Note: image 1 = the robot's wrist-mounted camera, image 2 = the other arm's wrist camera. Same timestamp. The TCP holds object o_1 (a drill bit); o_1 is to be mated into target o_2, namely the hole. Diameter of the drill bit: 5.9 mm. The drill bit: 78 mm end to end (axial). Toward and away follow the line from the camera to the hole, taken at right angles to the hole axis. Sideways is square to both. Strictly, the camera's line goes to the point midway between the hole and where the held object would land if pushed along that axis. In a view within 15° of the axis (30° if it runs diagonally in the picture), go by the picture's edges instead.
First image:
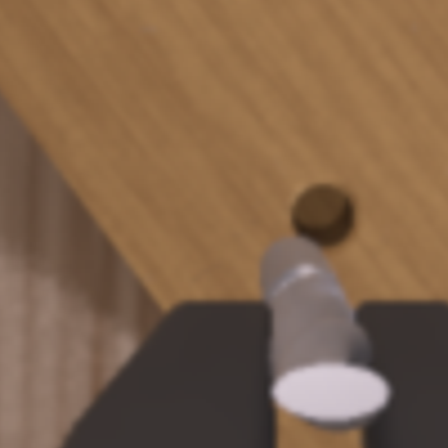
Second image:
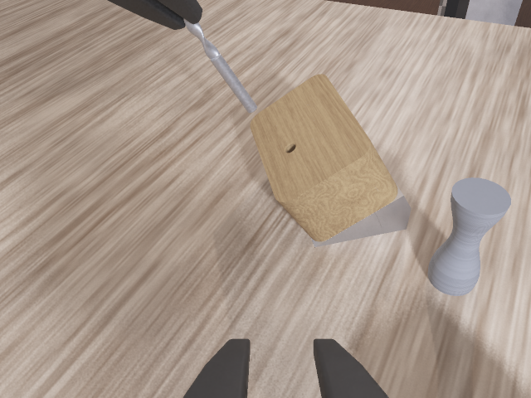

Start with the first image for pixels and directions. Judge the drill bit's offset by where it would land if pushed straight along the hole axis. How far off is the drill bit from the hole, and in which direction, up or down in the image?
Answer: 1 mm down
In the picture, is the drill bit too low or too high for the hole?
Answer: It's too low in the picture.
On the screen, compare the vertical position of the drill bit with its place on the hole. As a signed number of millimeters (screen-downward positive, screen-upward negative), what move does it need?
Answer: -1 mm
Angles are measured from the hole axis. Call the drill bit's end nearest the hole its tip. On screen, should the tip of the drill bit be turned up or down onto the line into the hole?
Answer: up
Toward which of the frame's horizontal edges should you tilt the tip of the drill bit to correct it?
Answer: Toward the top edge
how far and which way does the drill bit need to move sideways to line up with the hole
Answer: 4 mm right
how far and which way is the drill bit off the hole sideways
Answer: 4 mm left
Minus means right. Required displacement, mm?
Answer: -4 mm
